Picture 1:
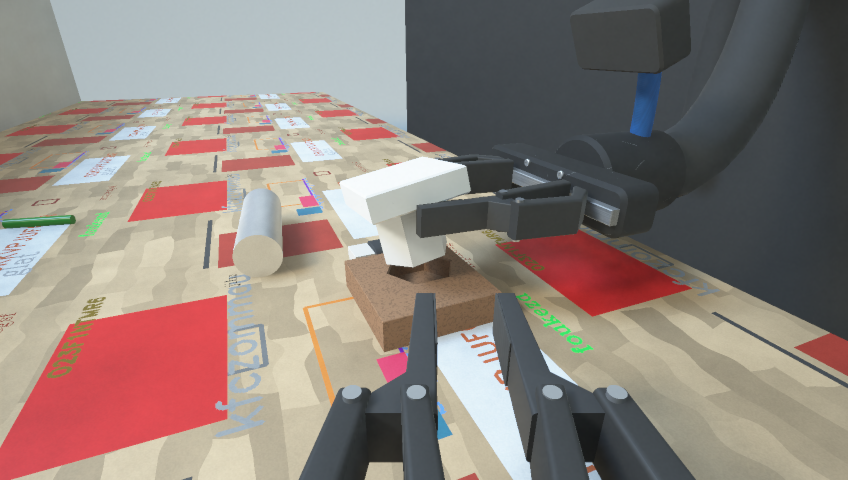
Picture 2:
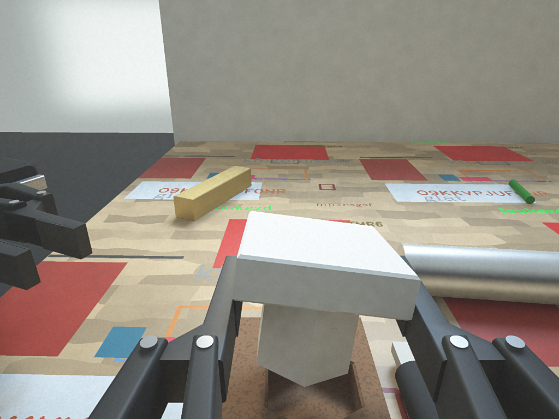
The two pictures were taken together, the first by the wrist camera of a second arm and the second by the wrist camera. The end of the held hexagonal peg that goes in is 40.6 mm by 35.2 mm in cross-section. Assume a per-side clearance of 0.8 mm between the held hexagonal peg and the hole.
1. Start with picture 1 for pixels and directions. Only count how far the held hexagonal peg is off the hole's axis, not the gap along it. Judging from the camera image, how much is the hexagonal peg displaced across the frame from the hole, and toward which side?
2 mm toward the left

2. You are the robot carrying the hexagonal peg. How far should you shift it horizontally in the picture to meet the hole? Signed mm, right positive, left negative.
+2 mm

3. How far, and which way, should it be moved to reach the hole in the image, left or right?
2 mm right

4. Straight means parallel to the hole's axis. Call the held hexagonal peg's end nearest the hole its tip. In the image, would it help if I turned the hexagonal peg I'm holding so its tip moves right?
No

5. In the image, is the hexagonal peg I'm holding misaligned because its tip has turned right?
Yes

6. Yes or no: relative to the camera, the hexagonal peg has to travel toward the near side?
No

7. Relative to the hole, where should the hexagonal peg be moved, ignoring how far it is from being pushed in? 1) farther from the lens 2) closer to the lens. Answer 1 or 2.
1

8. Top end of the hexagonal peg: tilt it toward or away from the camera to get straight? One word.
toward
